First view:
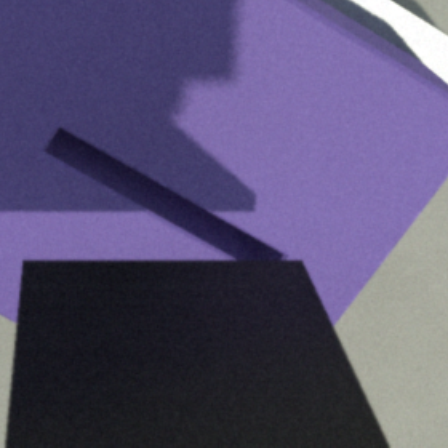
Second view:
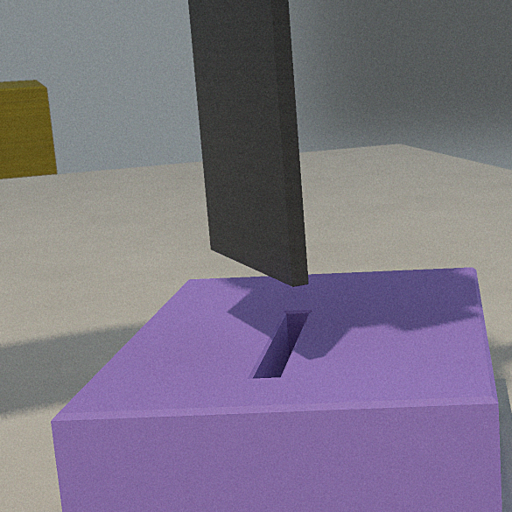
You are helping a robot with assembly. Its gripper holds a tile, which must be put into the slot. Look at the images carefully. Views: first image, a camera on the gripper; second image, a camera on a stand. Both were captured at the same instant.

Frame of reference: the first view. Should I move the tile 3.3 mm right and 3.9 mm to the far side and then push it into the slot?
Not yet. That move goes the wrong way. Twist the tile 31° clockwise, as seen from its back end. Shift the tile 3.3 mm right and 3.9 mm to the near side. Then push it straight in.
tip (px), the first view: (162, 268)
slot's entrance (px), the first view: (166, 205)
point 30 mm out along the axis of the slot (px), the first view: (182, 276)
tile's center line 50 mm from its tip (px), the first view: (193, 439)
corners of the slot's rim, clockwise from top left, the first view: (59, 128), (285, 255), (268, 278), (43, 152)
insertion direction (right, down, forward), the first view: [0.00, -0.28, 0.96]
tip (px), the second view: (255, 265)
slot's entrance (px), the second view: (283, 340)
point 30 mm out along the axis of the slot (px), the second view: (273, 217)
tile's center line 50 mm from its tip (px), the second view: (237, 51)
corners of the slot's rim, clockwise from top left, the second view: (286, 311), (309, 310), (279, 376), (251, 377)
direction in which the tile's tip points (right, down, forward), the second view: [0.05, 0.98, 0.21]
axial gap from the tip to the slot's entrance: 18.7 mm
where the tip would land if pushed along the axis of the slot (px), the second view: (261, 341)
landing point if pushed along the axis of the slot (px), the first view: (154, 225)
